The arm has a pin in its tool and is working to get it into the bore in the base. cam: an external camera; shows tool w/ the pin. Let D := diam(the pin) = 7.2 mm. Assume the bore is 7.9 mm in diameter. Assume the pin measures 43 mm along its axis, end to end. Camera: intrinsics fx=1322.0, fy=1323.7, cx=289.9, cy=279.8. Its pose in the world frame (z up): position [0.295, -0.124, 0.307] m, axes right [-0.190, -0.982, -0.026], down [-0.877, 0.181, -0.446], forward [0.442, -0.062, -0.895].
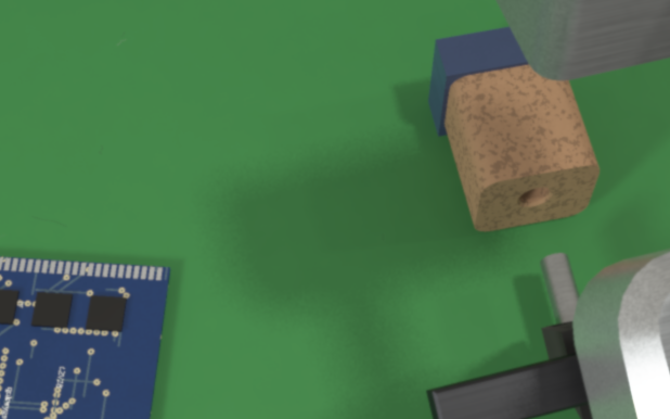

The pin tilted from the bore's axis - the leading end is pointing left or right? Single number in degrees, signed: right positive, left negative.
2
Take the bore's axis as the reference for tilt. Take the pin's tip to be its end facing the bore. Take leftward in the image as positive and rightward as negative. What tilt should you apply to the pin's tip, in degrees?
2°
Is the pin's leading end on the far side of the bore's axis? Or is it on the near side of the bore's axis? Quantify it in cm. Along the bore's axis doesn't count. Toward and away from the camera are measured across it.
0.13 cm to the far side
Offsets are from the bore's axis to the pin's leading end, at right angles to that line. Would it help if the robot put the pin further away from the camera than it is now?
No
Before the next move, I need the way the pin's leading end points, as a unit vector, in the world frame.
[1.00, -0.03, 0.00]
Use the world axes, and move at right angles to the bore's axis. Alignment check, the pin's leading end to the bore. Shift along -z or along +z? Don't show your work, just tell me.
+z
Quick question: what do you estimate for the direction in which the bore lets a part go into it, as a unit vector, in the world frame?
[1.00, 0.00, 0.00]
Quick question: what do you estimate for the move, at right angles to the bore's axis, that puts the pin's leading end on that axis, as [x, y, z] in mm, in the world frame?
[0.0, 0.1, 1.3]
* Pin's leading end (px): [553, 260]
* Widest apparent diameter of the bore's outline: 31 px
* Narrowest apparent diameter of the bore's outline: 14 px
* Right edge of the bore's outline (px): [550, 192]
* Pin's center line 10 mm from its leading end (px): [564, 295]
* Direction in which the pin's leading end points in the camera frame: [-0.16, -0.88, 0.44]
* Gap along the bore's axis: 1.76 cm
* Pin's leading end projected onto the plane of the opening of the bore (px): [534, 199]
